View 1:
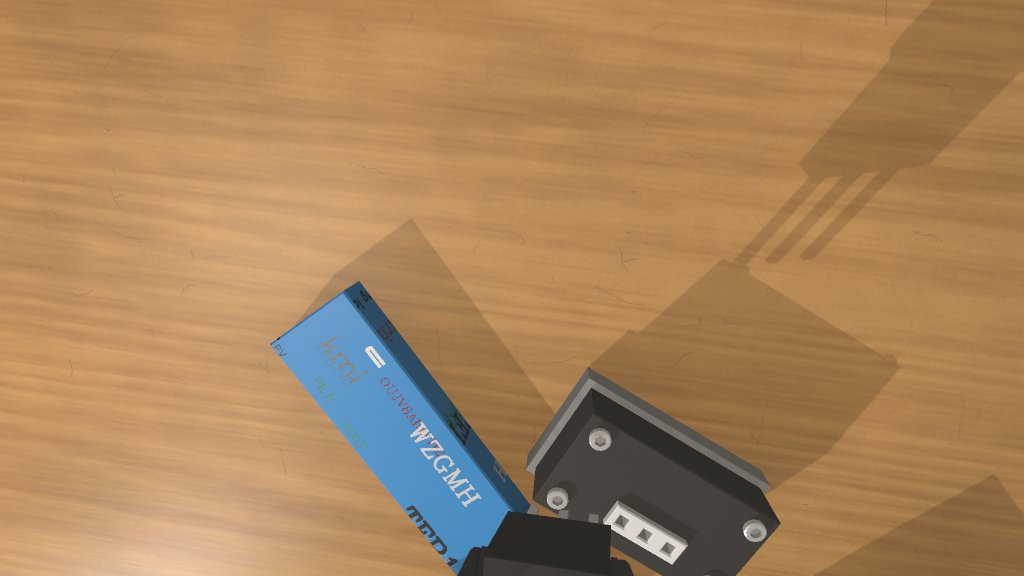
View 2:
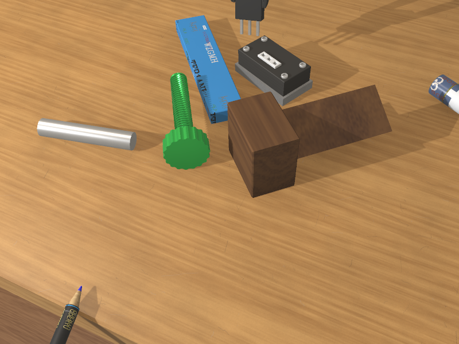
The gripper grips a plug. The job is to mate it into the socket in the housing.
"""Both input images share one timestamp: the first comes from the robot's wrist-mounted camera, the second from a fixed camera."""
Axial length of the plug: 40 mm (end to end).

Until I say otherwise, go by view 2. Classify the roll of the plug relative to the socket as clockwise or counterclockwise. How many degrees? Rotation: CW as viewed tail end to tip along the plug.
counterclockwise, 29°
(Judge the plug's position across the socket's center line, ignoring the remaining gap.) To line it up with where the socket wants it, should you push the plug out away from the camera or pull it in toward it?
Pull in
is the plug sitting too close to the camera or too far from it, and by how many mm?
too far from the camera, 20.4 mm
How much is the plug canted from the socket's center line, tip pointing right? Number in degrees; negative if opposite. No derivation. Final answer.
1
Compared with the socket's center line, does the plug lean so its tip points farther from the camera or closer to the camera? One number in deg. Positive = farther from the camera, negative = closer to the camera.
-18
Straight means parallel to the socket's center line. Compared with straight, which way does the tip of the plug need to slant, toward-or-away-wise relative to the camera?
Away from the camera
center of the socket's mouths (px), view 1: (645, 535)
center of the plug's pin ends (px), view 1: (563, 514)
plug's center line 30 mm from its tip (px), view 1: (550, 564)
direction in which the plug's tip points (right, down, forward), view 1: [0.18, 0.08, 0.98]
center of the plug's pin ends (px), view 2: (249, 34)
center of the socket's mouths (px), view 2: (269, 58)
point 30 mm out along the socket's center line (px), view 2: (270, 31)
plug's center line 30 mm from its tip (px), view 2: (249, 2)
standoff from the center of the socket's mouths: 11.6 mm
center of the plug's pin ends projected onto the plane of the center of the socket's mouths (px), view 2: (249, 44)
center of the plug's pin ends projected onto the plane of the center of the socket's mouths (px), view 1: (564, 488)
